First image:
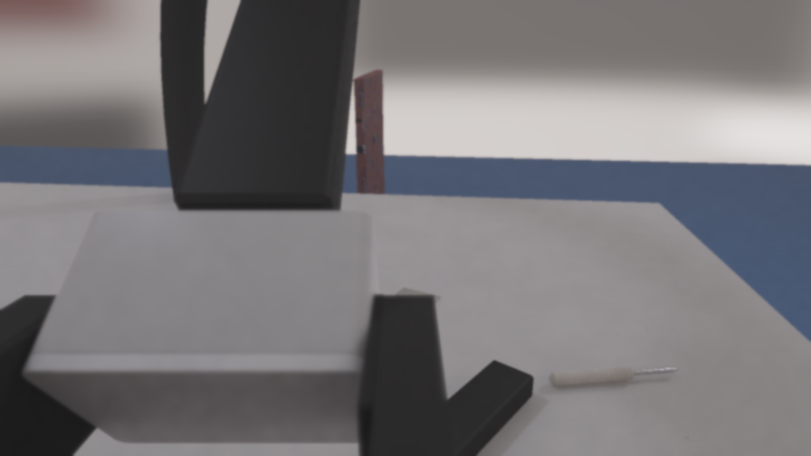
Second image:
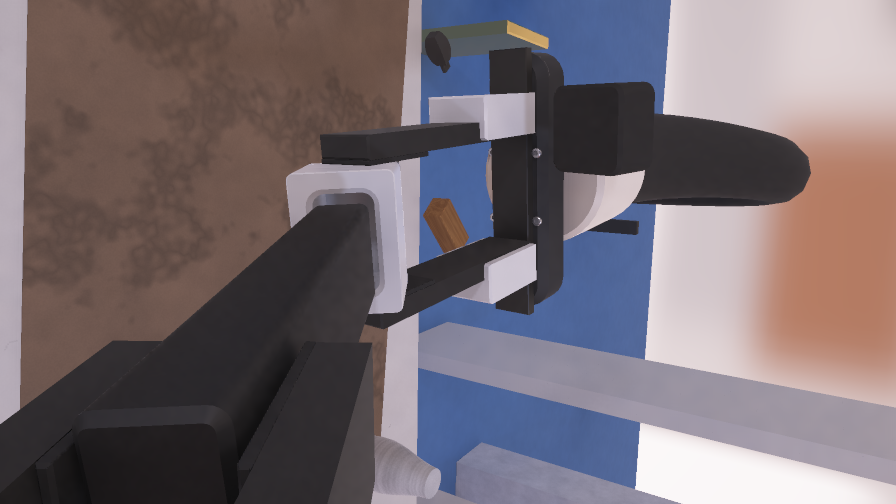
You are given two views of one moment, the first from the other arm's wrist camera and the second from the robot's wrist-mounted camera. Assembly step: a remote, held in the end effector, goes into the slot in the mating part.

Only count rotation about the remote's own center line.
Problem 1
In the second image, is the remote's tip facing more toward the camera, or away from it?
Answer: away
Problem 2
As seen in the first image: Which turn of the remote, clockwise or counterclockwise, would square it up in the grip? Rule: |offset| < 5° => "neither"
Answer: neither
